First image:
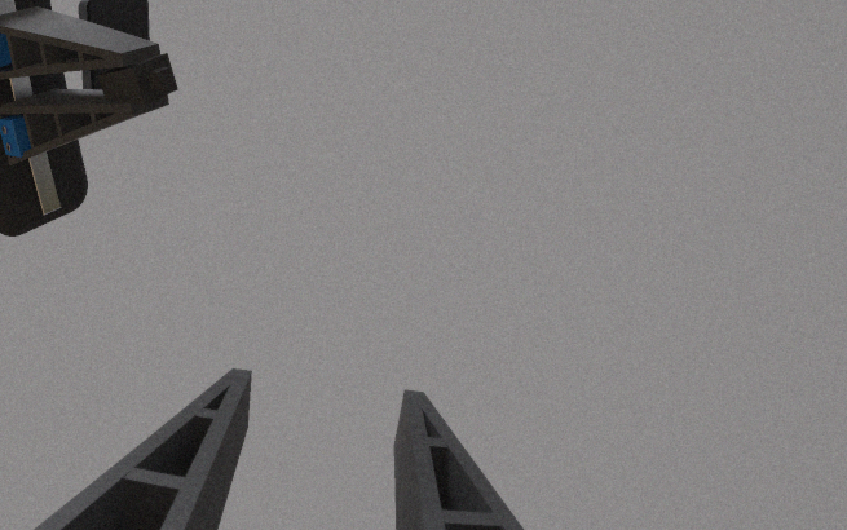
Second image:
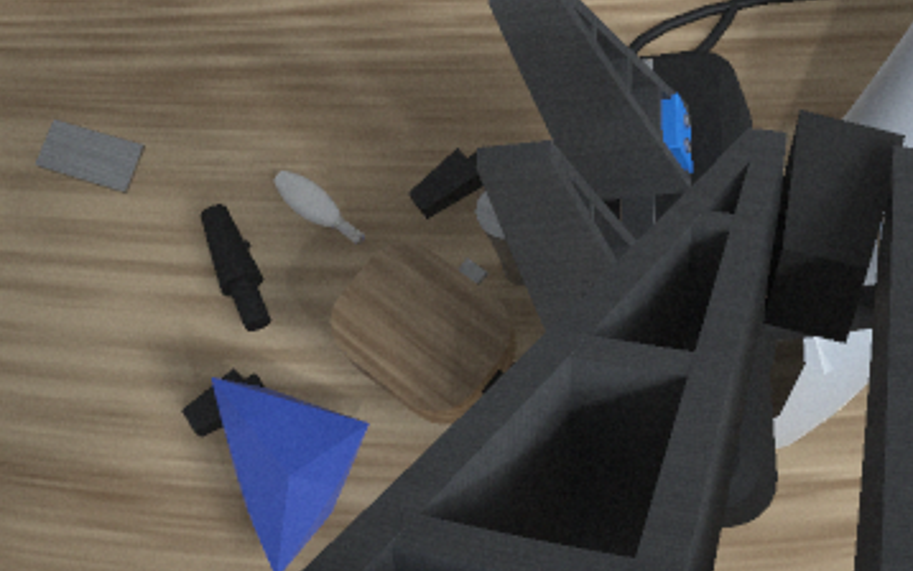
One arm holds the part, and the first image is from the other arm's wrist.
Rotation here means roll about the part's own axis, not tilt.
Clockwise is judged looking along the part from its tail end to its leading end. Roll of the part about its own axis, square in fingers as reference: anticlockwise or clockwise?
Clockwise

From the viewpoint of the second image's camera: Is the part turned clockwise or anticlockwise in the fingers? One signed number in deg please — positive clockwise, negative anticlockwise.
+6.8

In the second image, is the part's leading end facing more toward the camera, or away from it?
Away

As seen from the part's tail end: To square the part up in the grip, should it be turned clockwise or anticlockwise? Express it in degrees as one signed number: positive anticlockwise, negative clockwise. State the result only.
+6.8
